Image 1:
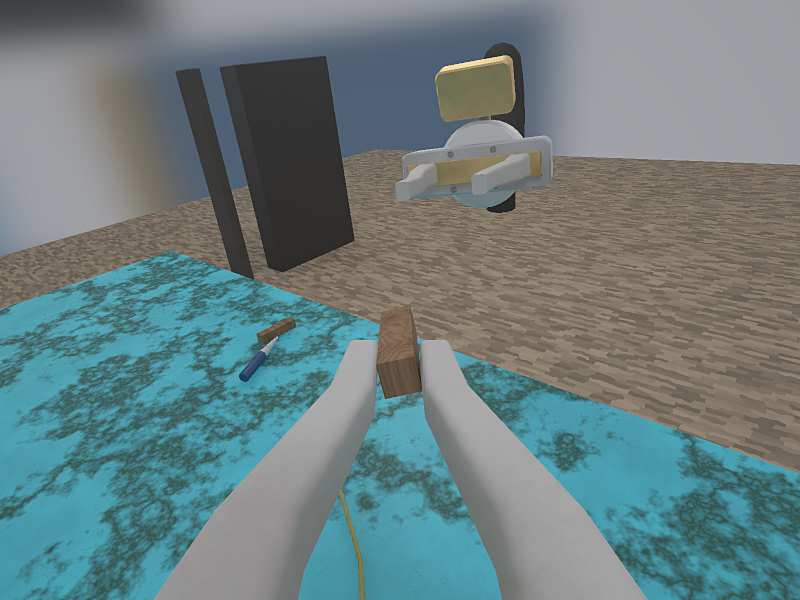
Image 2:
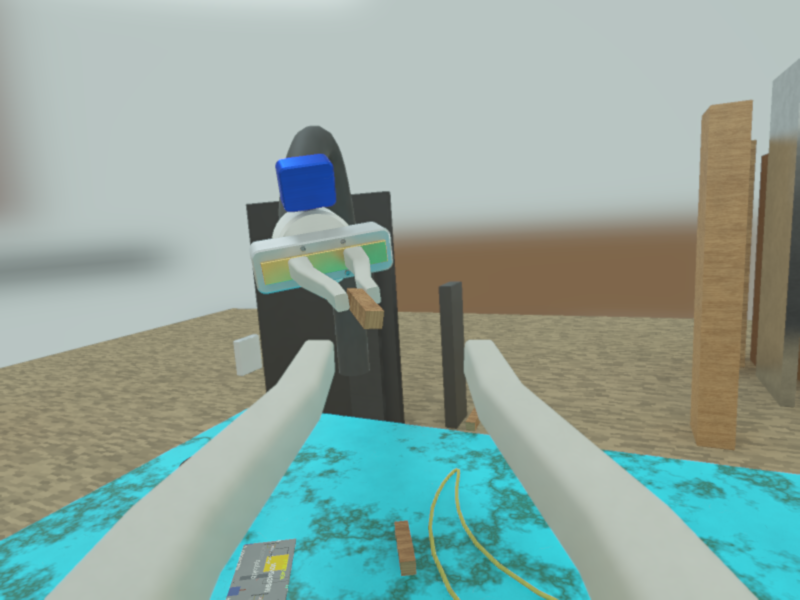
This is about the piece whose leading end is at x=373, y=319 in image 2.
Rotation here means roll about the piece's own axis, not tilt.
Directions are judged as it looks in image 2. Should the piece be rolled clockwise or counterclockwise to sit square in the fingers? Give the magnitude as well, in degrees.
Counterclockwise, 13°

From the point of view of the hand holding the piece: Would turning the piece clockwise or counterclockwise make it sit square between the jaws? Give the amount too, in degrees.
Clockwise, 13°

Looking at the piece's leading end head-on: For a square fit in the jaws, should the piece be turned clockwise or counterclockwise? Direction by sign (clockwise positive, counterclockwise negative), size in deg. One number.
-13

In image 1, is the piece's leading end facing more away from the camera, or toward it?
Away

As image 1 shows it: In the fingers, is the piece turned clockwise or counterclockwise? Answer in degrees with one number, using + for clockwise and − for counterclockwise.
-13

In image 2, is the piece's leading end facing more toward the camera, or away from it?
Toward
